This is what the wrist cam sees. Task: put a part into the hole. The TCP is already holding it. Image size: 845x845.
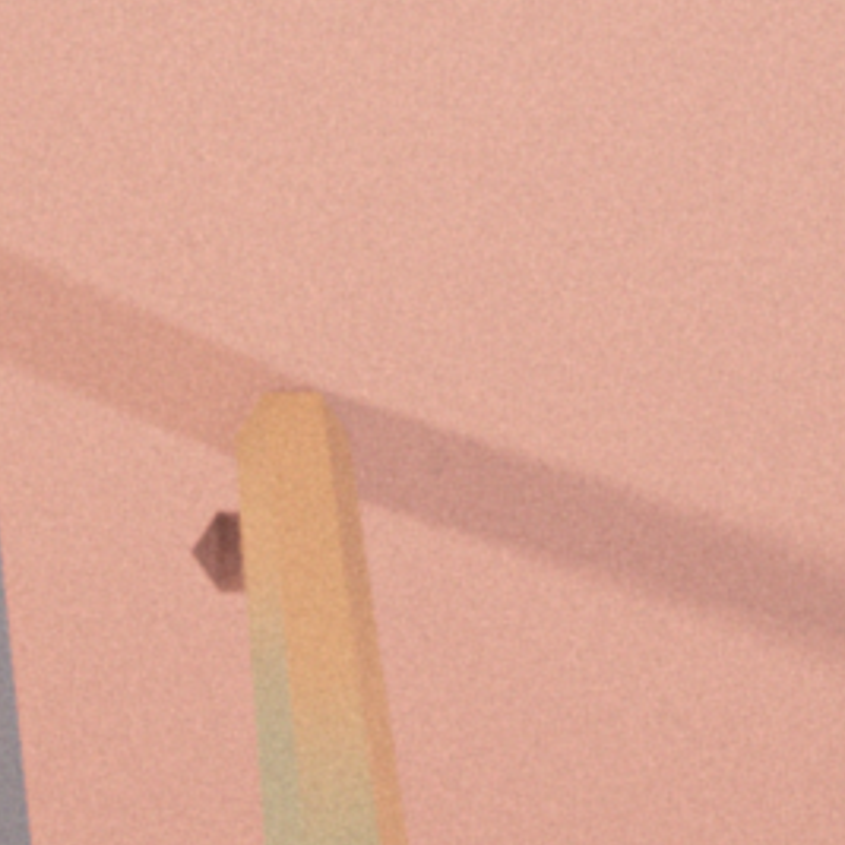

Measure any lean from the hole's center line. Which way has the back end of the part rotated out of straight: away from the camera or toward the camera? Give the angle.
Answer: Toward the camera, 4°
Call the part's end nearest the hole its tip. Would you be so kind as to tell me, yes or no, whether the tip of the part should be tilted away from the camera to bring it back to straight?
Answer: No
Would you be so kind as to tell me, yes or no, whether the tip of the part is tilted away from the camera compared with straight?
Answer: Yes
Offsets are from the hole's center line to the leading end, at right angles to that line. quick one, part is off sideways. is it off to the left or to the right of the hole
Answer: to the right
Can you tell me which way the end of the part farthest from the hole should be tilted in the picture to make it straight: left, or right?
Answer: Left
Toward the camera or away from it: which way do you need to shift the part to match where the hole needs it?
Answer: Away
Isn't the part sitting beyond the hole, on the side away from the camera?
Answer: No
